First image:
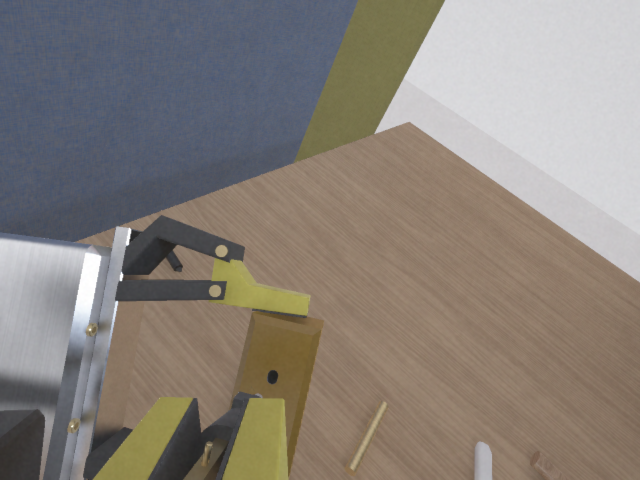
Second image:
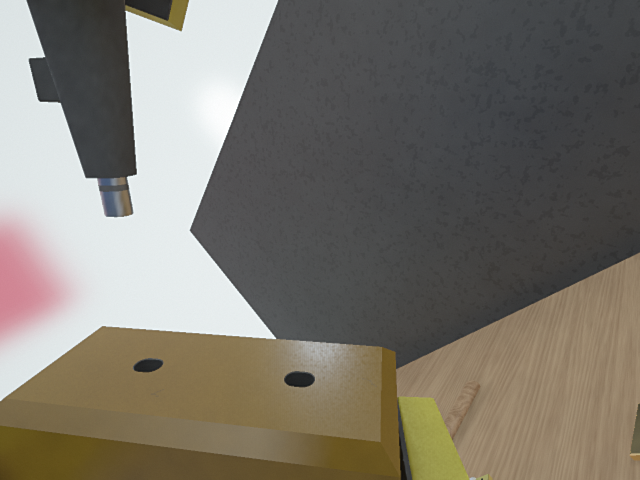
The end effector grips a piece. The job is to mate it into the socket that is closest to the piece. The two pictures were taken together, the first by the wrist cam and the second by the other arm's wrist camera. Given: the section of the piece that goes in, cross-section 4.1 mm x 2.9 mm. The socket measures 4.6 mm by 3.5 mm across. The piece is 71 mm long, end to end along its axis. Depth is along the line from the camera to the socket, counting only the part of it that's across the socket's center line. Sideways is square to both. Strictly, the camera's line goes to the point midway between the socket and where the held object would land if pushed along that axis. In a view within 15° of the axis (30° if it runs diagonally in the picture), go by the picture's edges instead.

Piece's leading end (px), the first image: (257, 400)
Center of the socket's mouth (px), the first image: (272, 377)
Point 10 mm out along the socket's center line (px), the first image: (267, 385)
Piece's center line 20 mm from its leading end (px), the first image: (238, 428)
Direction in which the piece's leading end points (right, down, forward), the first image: [0.04, 0.11, 0.99]
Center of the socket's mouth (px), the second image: (148, 365)
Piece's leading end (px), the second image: (119, 214)
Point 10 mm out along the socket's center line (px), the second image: (138, 311)
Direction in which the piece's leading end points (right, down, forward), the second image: [0.03, 0.95, 0.30]
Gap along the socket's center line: 2.6 cm
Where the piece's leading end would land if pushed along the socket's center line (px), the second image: (147, 364)
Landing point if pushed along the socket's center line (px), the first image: (273, 376)
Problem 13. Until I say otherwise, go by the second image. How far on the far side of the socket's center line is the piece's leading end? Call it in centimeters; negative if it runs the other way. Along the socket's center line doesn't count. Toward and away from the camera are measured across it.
0.0
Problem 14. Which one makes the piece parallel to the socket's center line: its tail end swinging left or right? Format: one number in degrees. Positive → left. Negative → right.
0
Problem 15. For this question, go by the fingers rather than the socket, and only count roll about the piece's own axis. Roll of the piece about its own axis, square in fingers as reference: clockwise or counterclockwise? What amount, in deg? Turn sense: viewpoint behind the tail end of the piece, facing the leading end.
13° clockwise
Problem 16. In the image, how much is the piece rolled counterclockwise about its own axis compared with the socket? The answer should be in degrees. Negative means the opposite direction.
0
